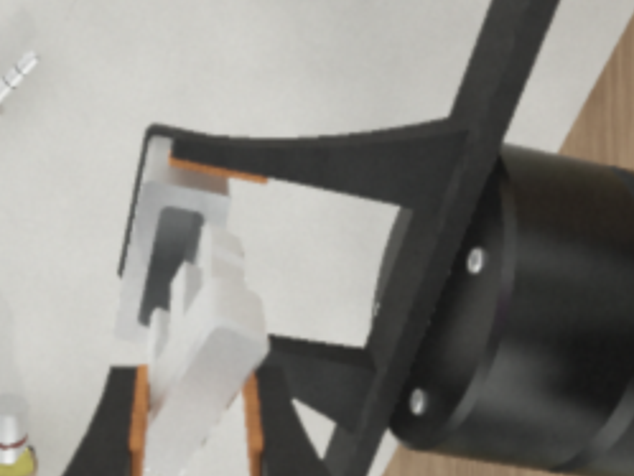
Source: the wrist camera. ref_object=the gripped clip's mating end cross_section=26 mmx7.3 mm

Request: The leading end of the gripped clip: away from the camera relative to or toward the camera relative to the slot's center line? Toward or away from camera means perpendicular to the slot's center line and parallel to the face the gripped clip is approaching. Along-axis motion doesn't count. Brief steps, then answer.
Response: Leading end at (195, 278), slot at (169, 271)
Gap along the axis ≈ 5.3 mm
Pushed straight in, it lands at (195, 266)
Its miss has a component of 5.6 px toward the camera
Scale that way ≈ 4.47 px/mm
Offset = 5.6 / 4.47 = 1.3 mm
Answer: Toward

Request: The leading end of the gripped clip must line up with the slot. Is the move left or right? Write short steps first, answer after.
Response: Leading end at (195, 278), slot at (169, 271)
Gap along the axis ≈ 5.3 mm
Pushed straight in, it lands at (195, 266)
Its miss has a component of 25.2 px right
Scale that way ≈ 5.01 px/mm
Offset = 25.2 / 5.01 = 5.0 mm
Answer: Left

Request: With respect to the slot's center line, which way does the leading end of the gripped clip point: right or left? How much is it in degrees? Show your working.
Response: Leading end at (195, 278)
30 mm back along its center line: (195, 364)
If it were straight, that would be at (195, 364)
The difference has a component of 0.0 px left
At about 6.21 px/mm, that's 0.0 / 6.21 = 0.0 mm
Its rear end leans asin(0.0 / 30) = 0° that way
Answer: 0°

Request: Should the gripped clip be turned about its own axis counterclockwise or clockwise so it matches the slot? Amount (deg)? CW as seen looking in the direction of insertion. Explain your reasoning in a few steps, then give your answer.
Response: Across its leading end, its midline runs from (178, 270) to (211, 286)
Matched to the slot, that would run from (176, 275) to (213, 282)
So it's rolled about 16° clockwise
Answer: 16° counterclockwise

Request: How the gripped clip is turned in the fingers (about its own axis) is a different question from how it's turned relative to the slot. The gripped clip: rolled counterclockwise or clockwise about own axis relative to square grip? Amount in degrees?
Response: 28° clockwise

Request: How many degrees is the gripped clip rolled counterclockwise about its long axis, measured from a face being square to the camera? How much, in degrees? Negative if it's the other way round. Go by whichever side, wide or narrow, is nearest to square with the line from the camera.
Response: -28
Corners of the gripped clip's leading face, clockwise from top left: (207, 221), (241, 238), (183, 331), (151, 317)
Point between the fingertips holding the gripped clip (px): (196, 379)
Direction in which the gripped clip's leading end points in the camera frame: [-0.01, -0.46, 0.89]
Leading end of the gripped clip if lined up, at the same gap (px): (169, 283)
